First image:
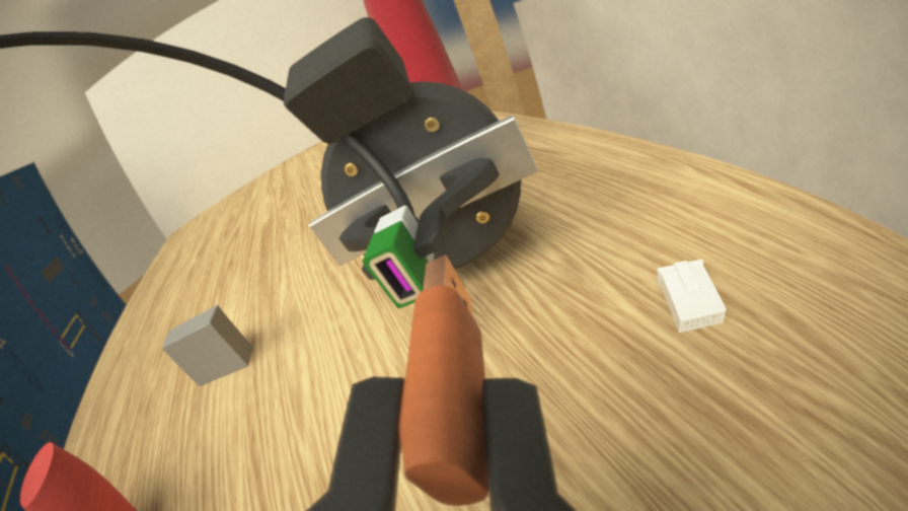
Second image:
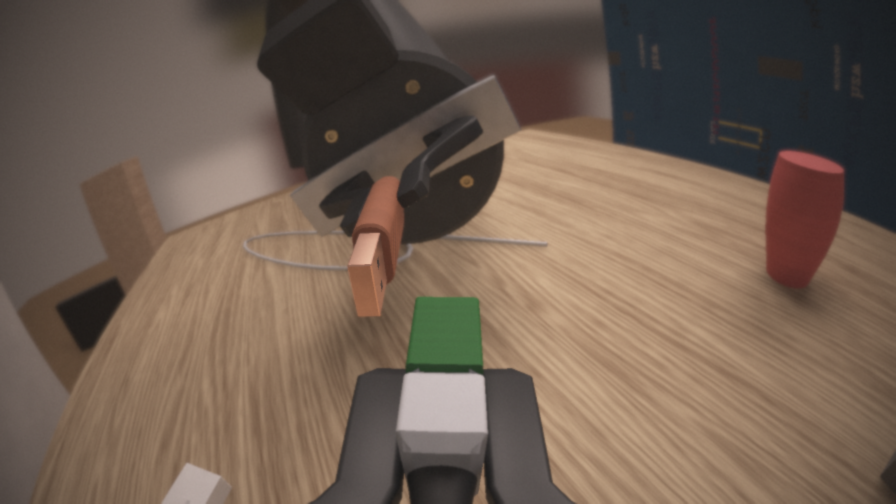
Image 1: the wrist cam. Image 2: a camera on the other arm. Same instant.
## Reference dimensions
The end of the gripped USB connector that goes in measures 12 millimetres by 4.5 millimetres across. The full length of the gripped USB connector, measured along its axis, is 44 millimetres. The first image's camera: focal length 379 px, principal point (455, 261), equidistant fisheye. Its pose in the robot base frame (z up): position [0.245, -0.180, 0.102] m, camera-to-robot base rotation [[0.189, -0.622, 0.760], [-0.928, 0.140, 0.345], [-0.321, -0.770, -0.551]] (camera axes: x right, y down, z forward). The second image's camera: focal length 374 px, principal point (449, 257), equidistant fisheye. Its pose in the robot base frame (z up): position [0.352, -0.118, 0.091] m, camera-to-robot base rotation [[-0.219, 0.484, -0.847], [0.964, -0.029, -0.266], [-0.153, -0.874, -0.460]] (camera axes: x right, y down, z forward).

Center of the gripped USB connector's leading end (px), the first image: (449, 281)
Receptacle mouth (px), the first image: (395, 279)
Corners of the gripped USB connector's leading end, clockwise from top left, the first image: (425, 262), (445, 254), (471, 298), (452, 306)
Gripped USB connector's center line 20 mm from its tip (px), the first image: (448, 349)
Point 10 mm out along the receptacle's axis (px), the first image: (388, 305)
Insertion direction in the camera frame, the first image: [0.03, -0.54, 0.84]
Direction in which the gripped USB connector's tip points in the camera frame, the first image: [-0.01, -0.51, 0.86]
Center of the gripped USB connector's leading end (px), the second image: (364, 292)
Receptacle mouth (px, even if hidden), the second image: (447, 339)
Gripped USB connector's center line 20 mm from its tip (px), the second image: (378, 239)
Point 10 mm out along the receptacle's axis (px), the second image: (448, 300)
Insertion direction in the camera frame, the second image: [-0.02, 0.52, -0.85]
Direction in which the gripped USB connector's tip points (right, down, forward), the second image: [0.03, 0.53, -0.85]
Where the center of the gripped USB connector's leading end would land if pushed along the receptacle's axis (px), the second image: (350, 333)
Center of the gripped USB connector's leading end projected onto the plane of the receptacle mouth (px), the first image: (451, 252)
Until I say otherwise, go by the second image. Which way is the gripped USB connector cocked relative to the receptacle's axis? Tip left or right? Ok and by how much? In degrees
3° right
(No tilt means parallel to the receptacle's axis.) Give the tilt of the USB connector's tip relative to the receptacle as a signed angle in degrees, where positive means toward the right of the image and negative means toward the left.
+3°
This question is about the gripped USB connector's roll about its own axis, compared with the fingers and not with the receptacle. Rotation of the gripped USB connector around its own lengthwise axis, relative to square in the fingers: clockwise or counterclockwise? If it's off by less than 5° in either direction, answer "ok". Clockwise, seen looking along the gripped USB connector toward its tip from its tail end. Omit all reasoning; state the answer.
Counterclockwise
